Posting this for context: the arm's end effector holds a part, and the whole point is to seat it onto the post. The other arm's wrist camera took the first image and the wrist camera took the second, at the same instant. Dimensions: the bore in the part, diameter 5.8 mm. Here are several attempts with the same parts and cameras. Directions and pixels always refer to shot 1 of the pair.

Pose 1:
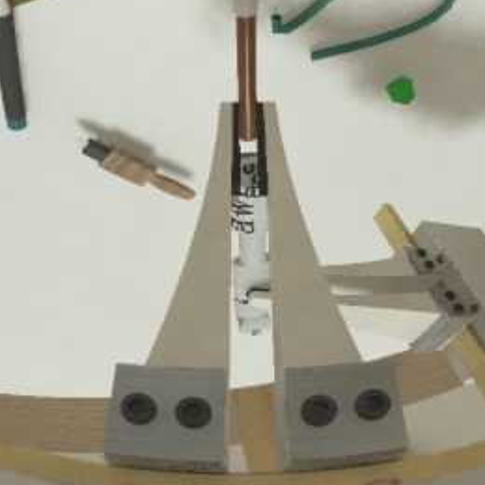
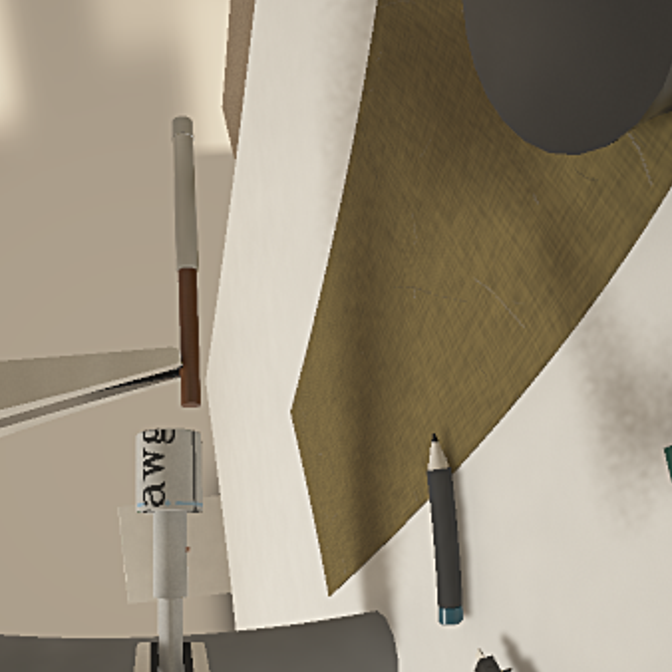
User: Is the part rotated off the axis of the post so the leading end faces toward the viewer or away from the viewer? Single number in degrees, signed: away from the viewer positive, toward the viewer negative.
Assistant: 0
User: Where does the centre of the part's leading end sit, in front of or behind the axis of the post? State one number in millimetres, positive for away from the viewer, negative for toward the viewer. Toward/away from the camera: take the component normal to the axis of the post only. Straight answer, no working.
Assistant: -6.0
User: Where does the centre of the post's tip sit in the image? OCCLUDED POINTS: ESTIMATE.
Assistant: (248, 136)

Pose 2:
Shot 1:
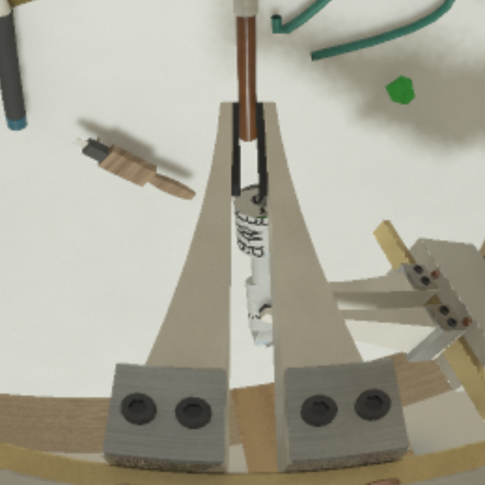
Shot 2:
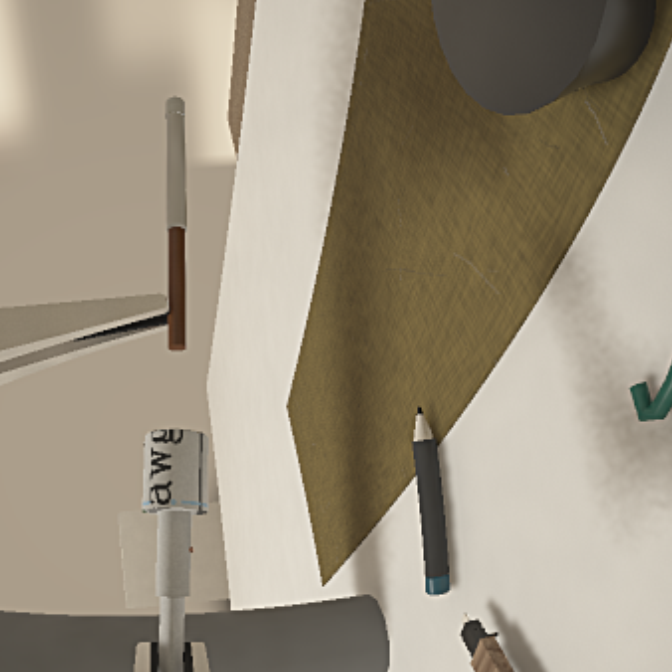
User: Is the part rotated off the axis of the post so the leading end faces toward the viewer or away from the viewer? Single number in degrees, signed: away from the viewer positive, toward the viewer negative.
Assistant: 1
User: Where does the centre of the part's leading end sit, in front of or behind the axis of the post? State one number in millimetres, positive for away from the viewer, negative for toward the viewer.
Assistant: 0.5
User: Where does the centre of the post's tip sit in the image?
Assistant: (248, 136)

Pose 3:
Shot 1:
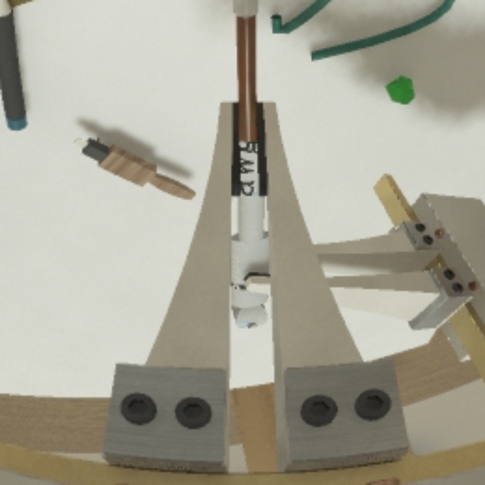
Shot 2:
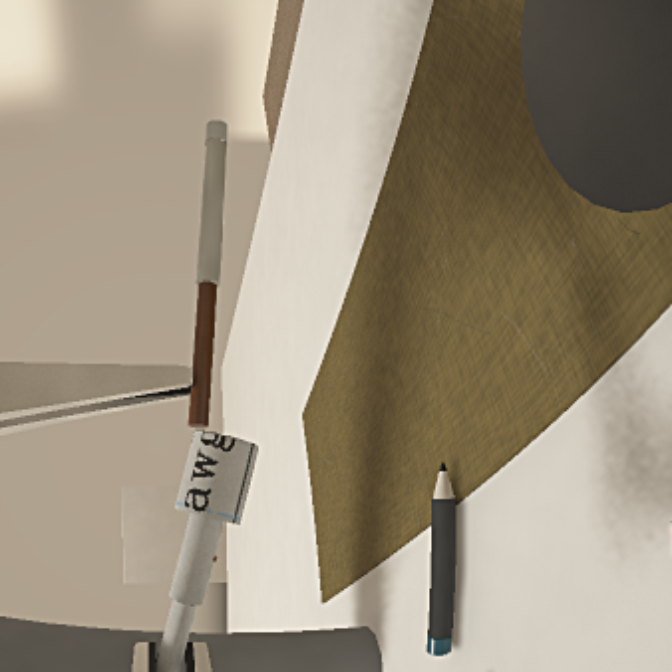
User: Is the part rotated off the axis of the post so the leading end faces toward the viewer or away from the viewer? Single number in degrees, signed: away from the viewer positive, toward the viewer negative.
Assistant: 10
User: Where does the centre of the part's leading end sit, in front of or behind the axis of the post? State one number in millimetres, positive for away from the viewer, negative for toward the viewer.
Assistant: 7.9
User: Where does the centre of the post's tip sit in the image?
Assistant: (248, 136)

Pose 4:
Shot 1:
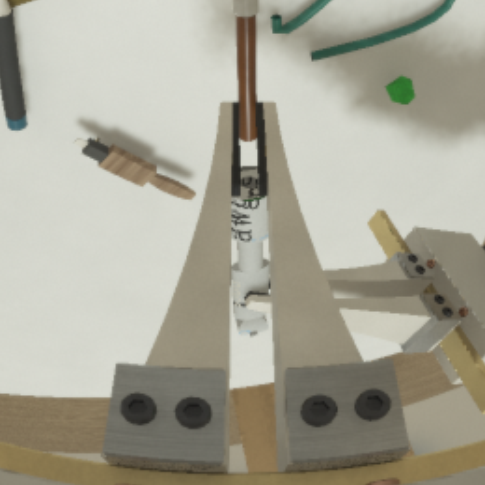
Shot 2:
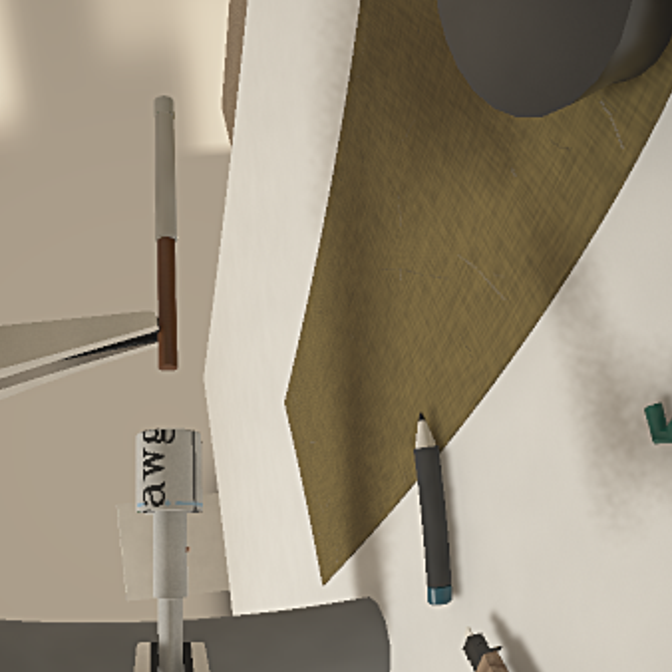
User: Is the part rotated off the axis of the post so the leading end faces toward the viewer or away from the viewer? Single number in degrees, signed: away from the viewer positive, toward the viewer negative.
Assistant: 0
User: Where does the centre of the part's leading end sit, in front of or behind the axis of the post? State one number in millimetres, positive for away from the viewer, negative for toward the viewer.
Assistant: 0.0
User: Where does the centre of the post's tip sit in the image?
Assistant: (248, 136)

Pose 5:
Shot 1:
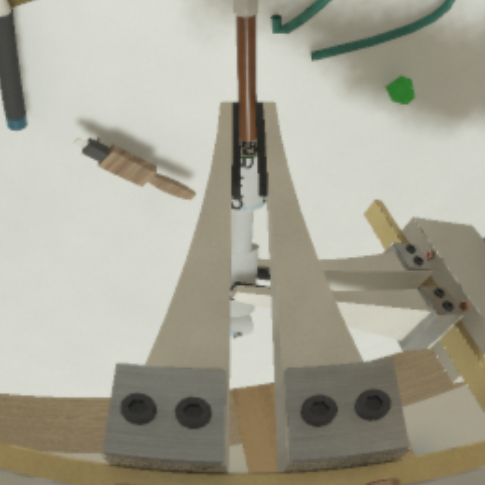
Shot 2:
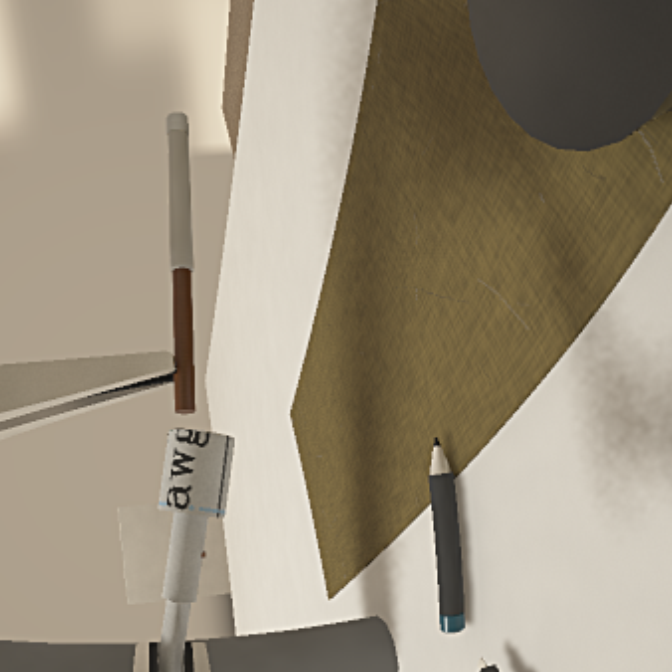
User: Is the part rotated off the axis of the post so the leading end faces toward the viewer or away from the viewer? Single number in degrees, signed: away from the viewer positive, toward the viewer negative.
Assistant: 9
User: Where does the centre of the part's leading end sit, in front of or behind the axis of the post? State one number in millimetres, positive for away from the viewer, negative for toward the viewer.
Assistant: 4.0
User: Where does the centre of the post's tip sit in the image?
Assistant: (248, 136)

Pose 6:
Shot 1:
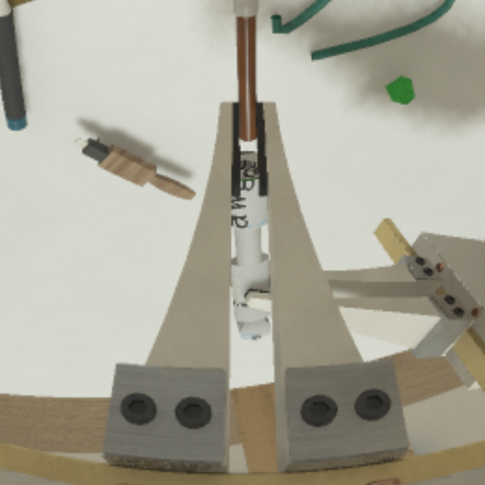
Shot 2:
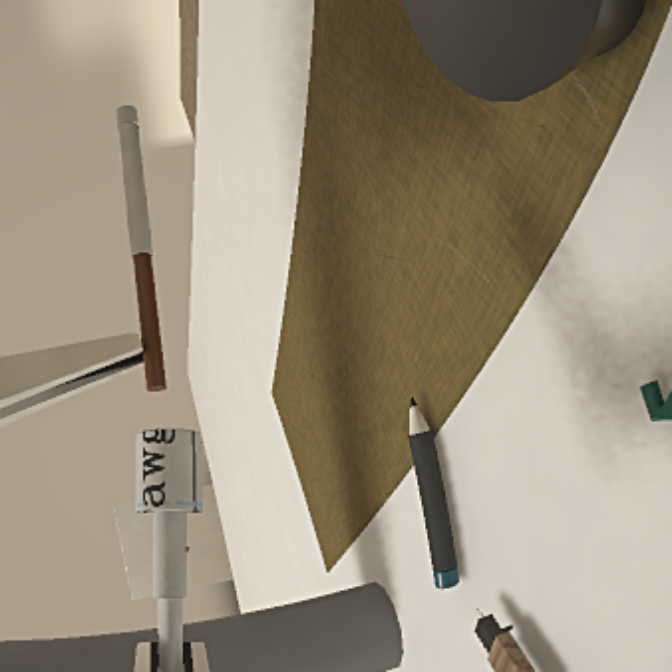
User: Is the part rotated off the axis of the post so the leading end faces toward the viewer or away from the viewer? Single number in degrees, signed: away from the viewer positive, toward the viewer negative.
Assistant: 5
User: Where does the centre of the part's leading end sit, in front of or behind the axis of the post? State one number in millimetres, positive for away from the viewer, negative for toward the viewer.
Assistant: 1.6
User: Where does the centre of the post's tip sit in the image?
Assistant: (248, 136)
